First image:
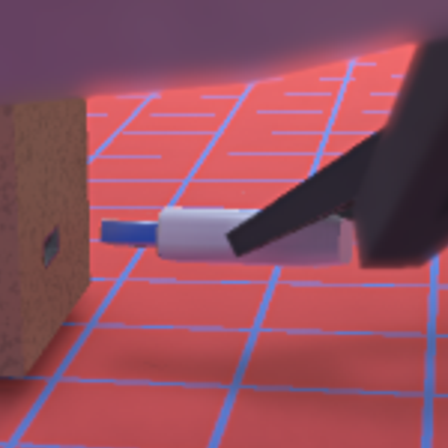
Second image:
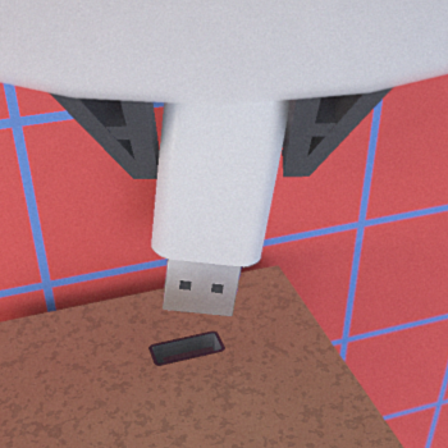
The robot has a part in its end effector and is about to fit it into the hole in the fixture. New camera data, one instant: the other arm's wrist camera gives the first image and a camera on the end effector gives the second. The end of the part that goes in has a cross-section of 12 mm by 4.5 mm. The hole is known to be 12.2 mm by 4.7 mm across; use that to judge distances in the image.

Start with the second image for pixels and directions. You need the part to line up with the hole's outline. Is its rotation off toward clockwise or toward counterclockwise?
It's off toward clockwise.
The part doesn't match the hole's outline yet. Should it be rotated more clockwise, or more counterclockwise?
It should be rotated more counterclockwise.
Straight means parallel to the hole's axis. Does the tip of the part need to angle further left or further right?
Further right
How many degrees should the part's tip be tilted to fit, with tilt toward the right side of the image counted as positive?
7.8°
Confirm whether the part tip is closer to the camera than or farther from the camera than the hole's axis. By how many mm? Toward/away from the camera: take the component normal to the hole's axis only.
closer, 2.7 mm
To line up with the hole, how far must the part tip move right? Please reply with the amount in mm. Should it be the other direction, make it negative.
-2.2
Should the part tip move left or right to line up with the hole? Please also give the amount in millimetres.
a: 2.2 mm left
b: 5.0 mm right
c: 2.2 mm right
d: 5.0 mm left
a
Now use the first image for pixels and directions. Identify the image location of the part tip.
[109, 233]
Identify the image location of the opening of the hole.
[51, 246]
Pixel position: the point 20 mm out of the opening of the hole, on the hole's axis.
[151, 247]
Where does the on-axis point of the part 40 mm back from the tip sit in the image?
[316, 240]
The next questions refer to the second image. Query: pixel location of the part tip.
[197, 305]
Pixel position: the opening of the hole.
[186, 348]
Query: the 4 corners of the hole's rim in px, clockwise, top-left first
[151, 346], [214, 332], [222, 349], [157, 363]
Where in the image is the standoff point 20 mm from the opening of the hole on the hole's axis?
[182, 260]
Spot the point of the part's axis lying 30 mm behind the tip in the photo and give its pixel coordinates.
[220, 145]
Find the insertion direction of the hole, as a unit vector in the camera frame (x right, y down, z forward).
[0.02, 0.81, 0.59]
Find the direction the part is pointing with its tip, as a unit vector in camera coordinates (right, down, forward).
[-0.12, 0.82, 0.56]
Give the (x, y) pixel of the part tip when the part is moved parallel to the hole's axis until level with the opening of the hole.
[199, 357]
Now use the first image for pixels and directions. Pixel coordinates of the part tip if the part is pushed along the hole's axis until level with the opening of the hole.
[49, 232]
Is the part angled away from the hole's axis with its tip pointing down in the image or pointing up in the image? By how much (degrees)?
up, 1.3°
